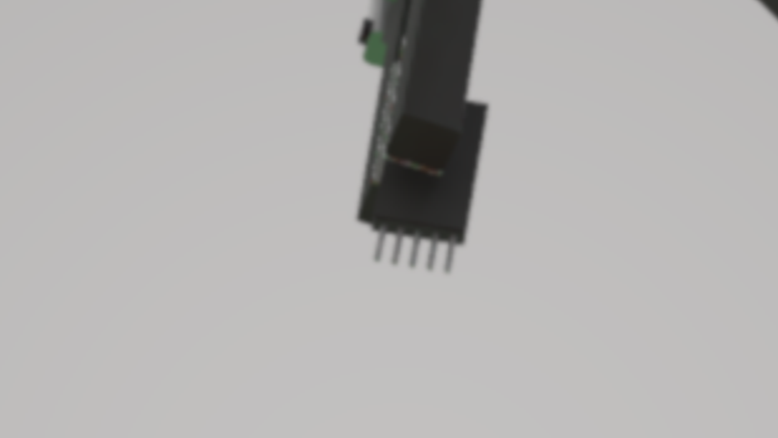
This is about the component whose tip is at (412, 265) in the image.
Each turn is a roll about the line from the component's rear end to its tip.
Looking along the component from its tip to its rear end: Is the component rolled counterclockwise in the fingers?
yes

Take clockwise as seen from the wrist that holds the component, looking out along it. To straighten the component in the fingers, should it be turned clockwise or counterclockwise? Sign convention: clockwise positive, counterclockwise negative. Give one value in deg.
-14
